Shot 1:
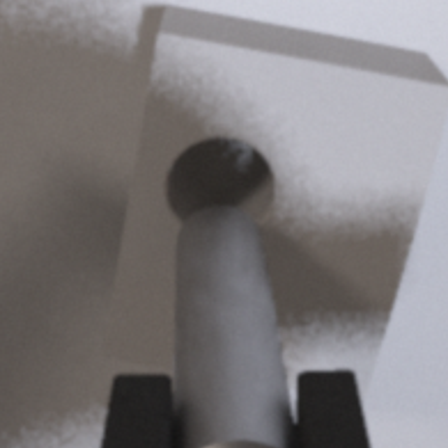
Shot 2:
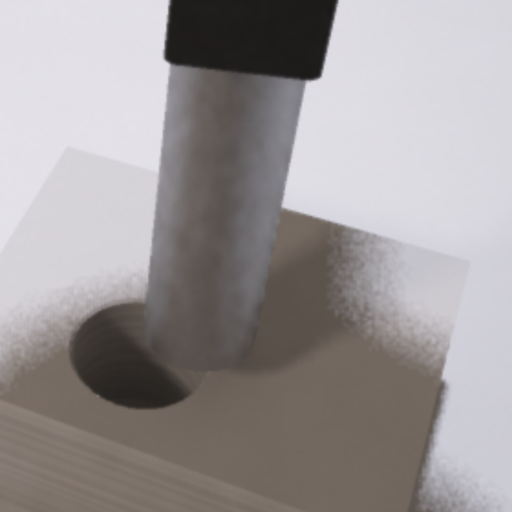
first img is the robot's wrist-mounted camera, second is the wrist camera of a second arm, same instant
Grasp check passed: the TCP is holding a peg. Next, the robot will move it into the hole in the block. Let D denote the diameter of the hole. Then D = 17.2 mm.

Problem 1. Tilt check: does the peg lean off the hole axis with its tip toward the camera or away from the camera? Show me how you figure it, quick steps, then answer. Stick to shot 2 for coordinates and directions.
If it were straight, the peg would be seen about 40° from end-on
It's seen about 42° from end-on
Its tail end leans 42 - 40 = 2° away from the camera, so its tip points toward the camera
Final answer: Toward
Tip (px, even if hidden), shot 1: (219, 241)
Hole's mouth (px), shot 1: (221, 189)
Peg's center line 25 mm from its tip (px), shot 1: (225, 318)
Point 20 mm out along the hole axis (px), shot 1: (220, 242)
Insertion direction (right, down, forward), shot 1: [0.04, -0.28, 0.96]
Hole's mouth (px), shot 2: (140, 351)
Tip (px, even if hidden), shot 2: (198, 336)
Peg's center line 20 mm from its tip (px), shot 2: (216, 215)
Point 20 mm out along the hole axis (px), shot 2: (152, 241)
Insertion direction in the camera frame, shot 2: [0.03, 0.71, 0.70]
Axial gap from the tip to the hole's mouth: 5.2 mm
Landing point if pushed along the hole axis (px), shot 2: (193, 362)
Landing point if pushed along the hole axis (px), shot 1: (219, 228)
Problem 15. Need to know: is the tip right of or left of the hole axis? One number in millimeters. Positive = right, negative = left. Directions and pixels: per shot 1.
-0.2
